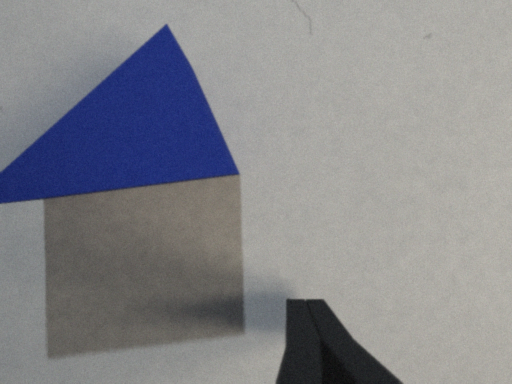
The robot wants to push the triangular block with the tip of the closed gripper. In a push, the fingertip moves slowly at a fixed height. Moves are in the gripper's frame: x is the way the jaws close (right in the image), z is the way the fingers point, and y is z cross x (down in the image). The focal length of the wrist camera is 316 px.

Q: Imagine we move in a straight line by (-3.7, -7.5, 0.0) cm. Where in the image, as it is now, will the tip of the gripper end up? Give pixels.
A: (191, 88)

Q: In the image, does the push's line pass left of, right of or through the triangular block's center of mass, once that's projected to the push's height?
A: Right of it

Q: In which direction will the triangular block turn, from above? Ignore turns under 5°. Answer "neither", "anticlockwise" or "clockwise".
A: anticlockwise
